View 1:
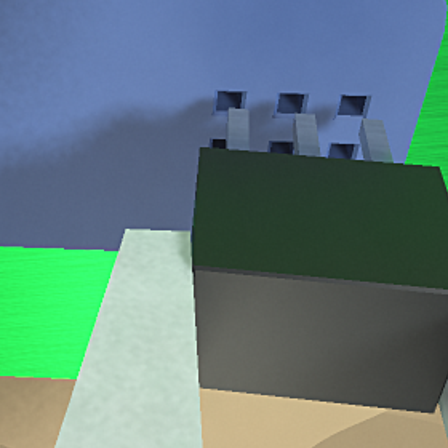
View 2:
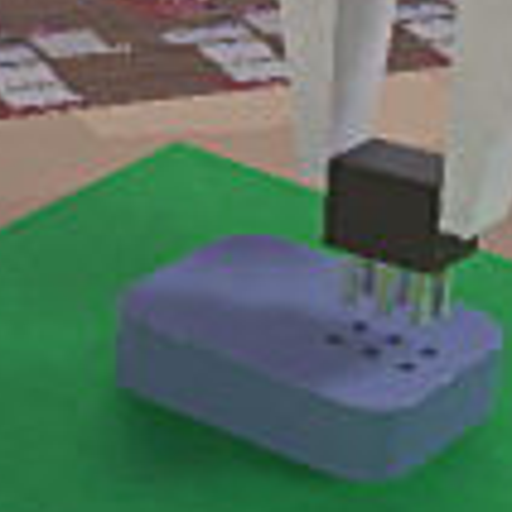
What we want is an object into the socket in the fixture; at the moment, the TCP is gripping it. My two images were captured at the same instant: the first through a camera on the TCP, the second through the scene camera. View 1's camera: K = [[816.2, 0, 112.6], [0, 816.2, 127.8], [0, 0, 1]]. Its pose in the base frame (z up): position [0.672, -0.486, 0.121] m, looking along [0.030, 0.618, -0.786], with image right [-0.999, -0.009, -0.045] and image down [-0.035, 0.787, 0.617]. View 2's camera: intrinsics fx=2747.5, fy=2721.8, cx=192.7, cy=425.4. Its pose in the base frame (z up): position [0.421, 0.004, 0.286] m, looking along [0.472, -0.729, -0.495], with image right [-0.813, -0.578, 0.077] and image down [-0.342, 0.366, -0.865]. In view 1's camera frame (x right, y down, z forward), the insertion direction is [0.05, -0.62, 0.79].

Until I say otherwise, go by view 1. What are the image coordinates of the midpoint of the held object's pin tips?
(298, 148)

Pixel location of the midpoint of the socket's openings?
(286, 129)

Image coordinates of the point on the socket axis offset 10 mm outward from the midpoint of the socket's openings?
(296, 179)

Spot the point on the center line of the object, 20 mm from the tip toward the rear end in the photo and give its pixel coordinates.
(310, 261)

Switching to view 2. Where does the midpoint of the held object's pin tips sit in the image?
(394, 309)

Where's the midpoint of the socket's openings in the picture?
(382, 345)

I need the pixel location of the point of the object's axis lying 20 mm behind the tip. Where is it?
(402, 215)

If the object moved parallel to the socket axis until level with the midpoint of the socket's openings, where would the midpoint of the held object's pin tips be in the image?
(390, 340)

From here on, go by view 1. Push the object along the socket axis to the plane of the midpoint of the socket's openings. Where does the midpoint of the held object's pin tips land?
(291, 114)

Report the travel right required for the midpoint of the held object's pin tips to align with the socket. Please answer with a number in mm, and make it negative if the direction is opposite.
-1.0

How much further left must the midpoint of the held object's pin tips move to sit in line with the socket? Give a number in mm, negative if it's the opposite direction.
1.0

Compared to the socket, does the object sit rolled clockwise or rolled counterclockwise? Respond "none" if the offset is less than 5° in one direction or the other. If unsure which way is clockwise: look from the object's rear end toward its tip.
none

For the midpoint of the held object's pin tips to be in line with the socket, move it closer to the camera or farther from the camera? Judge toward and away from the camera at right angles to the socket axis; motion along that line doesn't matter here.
Farther

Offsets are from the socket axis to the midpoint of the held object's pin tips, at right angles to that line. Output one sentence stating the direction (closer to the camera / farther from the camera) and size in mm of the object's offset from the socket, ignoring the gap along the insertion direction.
The object is 2.4 mm closer to the camera.

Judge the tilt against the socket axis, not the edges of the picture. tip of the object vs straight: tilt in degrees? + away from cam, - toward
+4.0°
